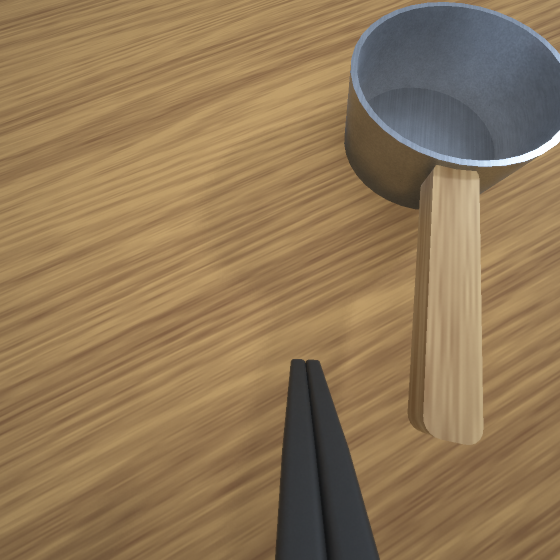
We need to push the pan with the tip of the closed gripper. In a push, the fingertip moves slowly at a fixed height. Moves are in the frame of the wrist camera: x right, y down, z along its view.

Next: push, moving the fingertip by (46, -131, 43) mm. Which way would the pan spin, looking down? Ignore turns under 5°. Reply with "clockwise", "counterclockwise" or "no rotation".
clockwise

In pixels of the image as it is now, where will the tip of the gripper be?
(382, 101)

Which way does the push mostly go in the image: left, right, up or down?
up

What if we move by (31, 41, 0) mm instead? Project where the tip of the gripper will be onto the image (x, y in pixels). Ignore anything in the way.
(381, 468)

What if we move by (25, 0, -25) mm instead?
(390, 387)

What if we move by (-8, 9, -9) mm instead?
(285, 395)

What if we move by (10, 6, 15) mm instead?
(324, 368)

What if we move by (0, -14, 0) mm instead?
(304, 330)

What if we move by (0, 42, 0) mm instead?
(304, 471)

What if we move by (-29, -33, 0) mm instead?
(231, 281)
